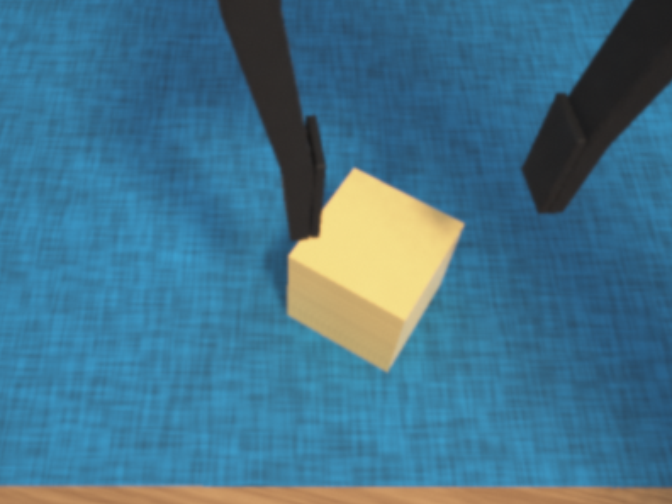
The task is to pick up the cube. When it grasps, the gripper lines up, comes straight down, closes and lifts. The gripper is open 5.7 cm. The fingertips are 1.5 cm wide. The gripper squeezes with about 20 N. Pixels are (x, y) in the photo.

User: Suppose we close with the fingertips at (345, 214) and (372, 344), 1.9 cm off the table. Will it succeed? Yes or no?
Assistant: No
